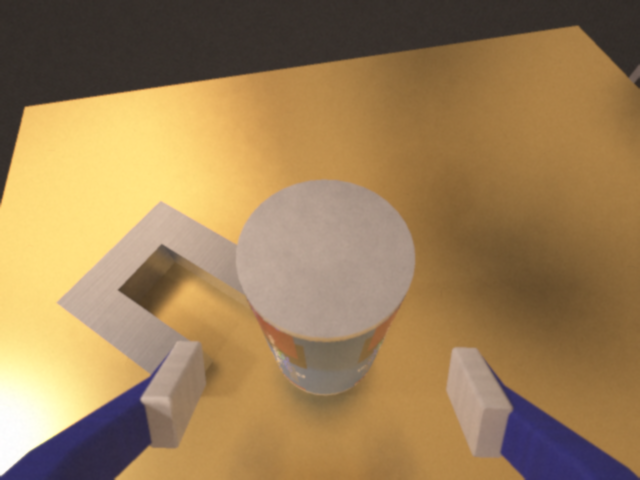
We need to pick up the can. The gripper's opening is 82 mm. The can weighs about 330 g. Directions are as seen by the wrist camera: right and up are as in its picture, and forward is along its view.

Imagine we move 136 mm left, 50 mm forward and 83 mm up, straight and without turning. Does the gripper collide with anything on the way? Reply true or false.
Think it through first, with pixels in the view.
Path of the gripper's tip: (325, 366) to (32, 153)
Height above the table: 114 mm to 114 mm
After 22 mm, a finger hits the can at (393, 310).
Answer: true

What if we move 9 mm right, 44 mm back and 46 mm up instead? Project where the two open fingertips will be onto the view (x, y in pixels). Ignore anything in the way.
(186, 218) and (557, 224)

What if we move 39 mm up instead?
(204, 249) and (448, 253)
